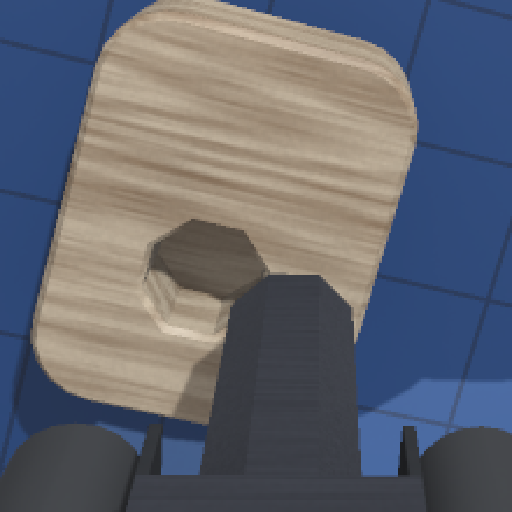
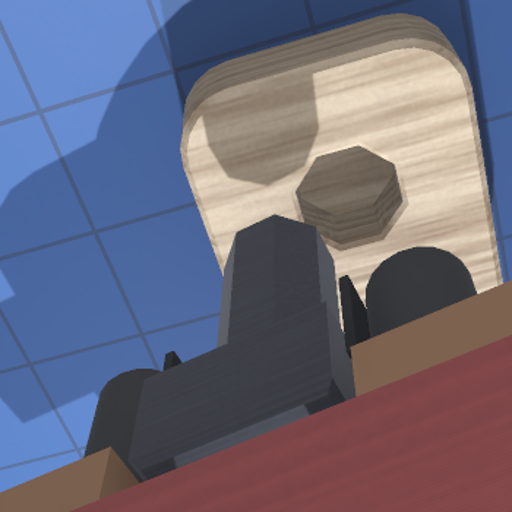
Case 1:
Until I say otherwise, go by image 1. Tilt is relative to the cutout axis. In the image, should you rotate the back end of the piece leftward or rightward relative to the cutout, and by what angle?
Leftward, 2°
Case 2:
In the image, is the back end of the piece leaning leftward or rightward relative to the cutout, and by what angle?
Rightward, 2°
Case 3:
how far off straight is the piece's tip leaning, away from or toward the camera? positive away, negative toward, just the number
-2°
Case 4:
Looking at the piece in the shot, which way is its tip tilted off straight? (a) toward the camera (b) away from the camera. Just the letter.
a
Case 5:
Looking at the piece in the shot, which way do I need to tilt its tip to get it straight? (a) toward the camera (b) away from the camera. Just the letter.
b
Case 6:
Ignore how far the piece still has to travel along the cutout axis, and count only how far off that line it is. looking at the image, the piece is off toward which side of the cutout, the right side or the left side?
the right side
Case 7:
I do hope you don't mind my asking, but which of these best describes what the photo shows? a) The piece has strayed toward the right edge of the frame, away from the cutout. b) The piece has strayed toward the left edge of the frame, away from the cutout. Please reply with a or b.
a
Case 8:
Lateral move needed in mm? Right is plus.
-12.5 mm
